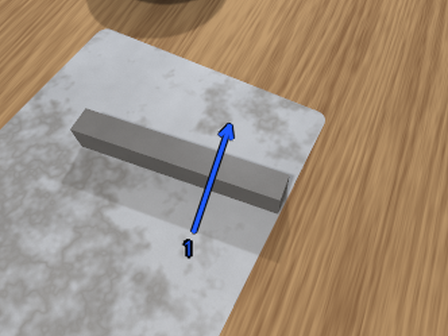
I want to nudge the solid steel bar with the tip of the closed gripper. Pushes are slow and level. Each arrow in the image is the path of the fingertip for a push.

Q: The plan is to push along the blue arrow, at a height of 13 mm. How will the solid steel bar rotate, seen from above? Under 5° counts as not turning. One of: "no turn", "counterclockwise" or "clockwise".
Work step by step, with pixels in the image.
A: The push goes from (193, 231) to (229, 126).
In the image, it goes mostly up.
The center of mass is at (179, 159).
The push's line passes right of the center of mass.
Pushing up, right of the center of mass, turns it counterclockwise.
Answer: counterclockwise
